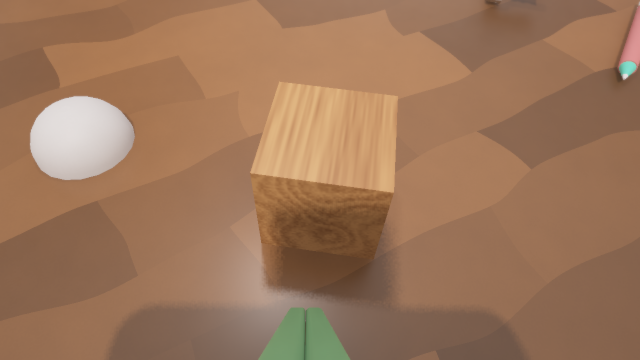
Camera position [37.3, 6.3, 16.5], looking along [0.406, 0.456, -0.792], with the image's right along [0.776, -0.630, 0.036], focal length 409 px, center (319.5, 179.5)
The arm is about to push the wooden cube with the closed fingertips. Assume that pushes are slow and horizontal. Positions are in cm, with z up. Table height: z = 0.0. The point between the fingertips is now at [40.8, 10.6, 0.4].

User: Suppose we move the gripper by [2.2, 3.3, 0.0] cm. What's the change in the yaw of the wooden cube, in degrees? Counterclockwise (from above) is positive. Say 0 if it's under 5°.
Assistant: -6

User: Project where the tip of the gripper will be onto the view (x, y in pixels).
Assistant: [299, 229]

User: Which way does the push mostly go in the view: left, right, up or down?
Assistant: up

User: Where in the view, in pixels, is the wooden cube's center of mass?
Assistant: [327, 172]
